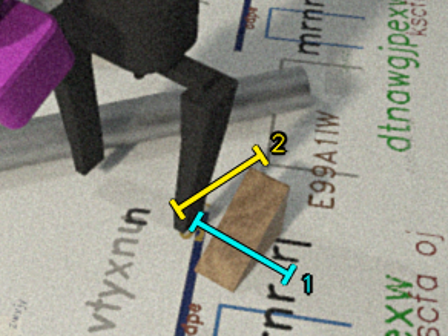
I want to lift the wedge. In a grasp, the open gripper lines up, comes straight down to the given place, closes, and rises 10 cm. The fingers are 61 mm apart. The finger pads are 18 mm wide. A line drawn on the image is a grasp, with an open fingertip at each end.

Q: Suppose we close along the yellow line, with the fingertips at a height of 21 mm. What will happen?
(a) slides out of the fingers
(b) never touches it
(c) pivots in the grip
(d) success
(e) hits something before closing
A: b
